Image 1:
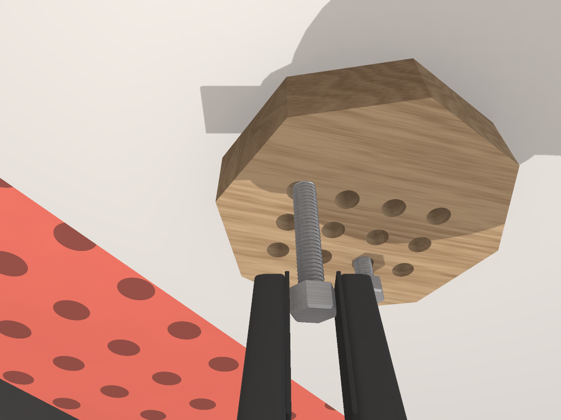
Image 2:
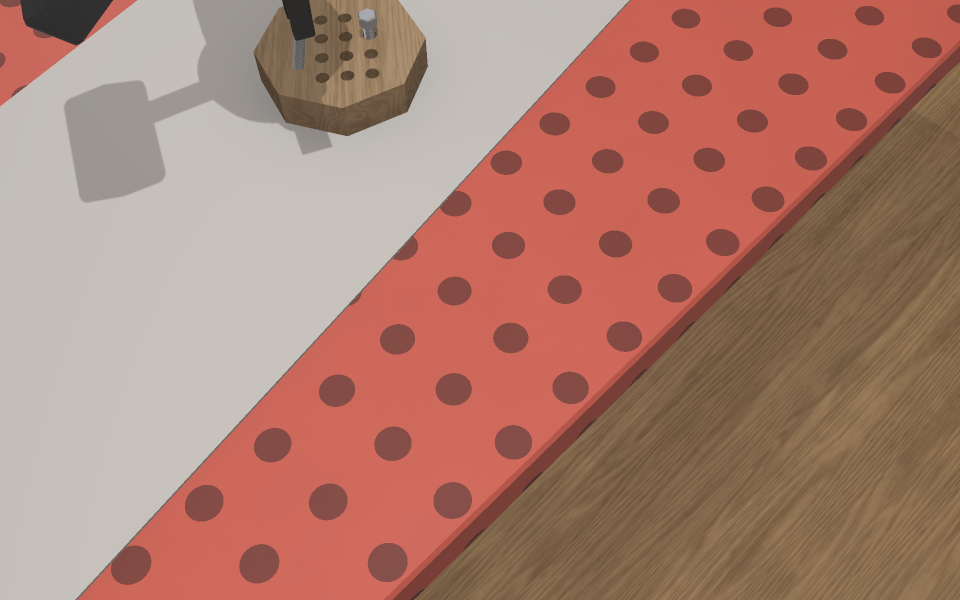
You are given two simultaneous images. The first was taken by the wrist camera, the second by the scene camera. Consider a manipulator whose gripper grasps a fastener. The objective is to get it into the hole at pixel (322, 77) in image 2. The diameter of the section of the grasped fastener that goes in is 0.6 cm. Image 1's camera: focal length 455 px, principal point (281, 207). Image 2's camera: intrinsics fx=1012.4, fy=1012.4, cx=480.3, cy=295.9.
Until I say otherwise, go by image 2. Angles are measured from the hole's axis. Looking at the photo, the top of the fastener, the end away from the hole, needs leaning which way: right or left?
left
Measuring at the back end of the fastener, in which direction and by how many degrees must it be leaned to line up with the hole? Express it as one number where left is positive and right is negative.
+12°
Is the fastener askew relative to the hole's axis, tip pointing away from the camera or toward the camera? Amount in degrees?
Toward, 3°
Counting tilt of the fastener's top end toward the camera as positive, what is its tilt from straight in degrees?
-3°
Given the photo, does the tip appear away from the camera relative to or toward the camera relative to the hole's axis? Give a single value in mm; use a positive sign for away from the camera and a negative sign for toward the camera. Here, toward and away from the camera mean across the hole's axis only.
-0.4
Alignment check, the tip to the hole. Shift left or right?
Right
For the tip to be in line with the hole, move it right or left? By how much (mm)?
Right, 10.8 mm
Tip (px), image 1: (304, 187)
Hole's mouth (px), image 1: (298, 191)
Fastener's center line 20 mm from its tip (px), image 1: (309, 257)
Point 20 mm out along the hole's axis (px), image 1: (301, 242)
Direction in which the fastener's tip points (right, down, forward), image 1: [-0.03, -0.82, 0.57]
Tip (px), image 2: (298, 66)
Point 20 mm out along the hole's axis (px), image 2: (316, 49)
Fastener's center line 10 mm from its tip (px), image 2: (298, 51)
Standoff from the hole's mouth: 11.1 mm
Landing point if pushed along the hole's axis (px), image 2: (301, 82)
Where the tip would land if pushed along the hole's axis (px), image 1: (302, 160)
